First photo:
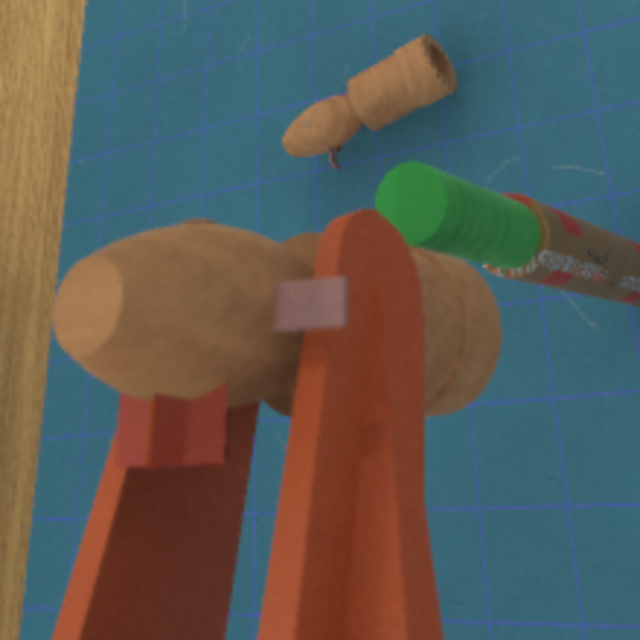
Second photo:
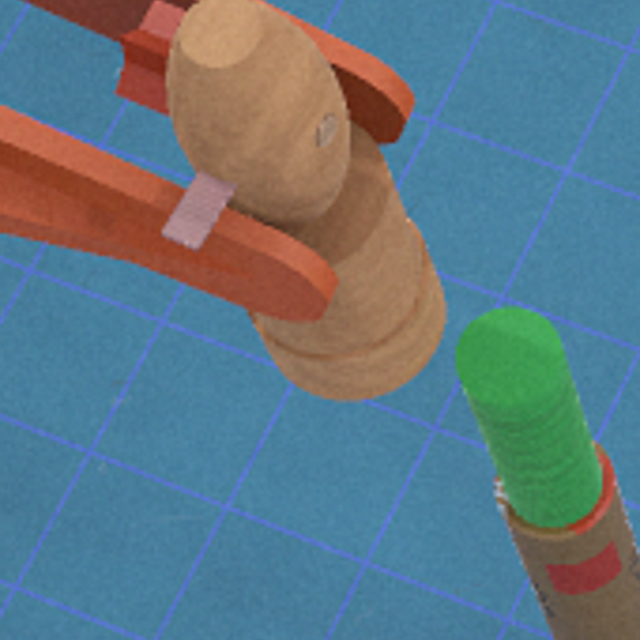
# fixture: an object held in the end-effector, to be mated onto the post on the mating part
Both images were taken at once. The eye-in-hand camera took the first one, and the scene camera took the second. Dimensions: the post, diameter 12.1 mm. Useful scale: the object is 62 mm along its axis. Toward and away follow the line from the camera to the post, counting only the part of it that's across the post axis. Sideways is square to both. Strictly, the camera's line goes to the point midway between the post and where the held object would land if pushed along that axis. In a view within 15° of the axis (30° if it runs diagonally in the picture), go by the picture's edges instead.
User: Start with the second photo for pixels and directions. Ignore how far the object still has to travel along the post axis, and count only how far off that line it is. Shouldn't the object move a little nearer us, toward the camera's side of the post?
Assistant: Yes

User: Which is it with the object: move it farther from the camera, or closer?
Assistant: Move it closer to the camera, 11 mm.

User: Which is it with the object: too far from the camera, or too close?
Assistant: Too far from the camera, 11 mm.

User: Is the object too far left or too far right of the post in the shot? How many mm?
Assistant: Left, 14 mm

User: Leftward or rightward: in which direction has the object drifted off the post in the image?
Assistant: Leftward
